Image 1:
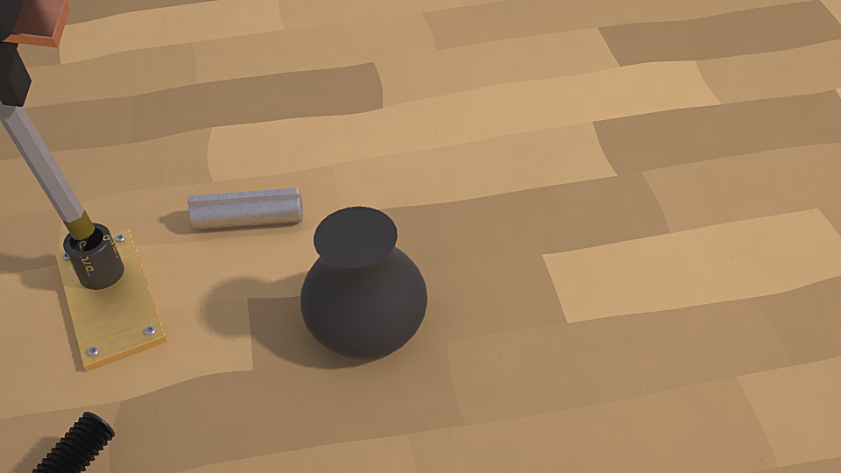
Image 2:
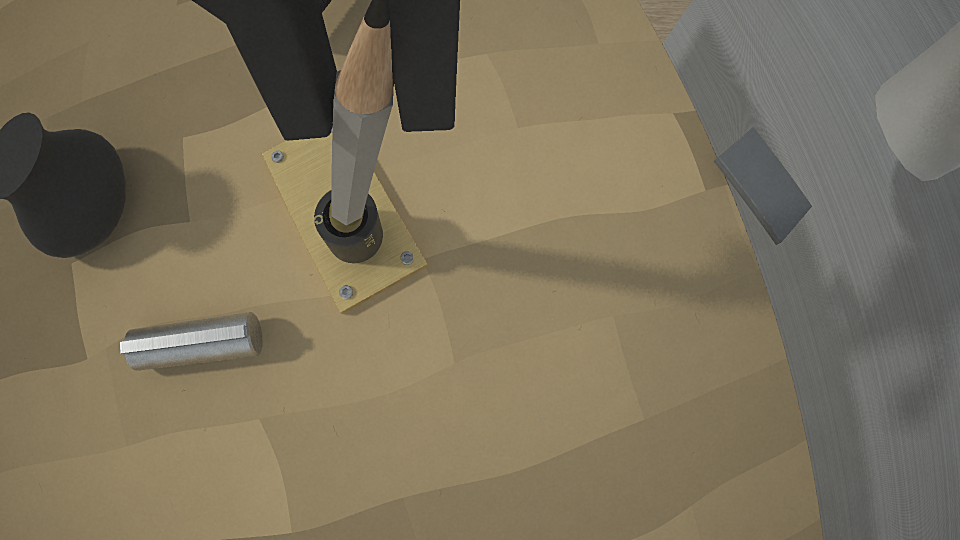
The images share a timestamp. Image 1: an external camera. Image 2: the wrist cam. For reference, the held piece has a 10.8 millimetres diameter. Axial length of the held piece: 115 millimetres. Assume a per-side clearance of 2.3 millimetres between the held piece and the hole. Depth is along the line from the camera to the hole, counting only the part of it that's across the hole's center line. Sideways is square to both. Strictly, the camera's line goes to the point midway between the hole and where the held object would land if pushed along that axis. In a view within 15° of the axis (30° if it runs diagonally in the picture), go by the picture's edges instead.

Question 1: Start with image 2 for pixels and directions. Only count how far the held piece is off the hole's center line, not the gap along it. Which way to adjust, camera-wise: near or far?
Far.

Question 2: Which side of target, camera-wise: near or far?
Near.

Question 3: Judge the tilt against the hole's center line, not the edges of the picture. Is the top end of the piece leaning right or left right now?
Right

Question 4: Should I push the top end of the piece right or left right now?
Left

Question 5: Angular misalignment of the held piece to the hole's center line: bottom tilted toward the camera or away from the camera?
away
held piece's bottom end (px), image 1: [84, 233]
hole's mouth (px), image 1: [86, 239]
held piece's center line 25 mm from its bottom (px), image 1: [59, 192]
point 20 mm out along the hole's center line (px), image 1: [72, 209]
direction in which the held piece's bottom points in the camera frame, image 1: [0.21, 0.73, 0.64]
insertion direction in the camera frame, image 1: [0.04, 0.68, 0.74]
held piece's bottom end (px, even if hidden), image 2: [346, 216]
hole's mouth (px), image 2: [345, 215]
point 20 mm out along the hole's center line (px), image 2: [335, 193]
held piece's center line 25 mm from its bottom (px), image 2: [348, 196]
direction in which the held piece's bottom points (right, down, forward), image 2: [-0.29, 0.13, 0.95]
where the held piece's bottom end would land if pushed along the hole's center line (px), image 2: [347, 219]
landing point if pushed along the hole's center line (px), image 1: [86, 236]

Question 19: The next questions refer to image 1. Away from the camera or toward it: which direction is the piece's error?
Away from the camera.

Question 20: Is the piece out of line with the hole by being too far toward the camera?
No
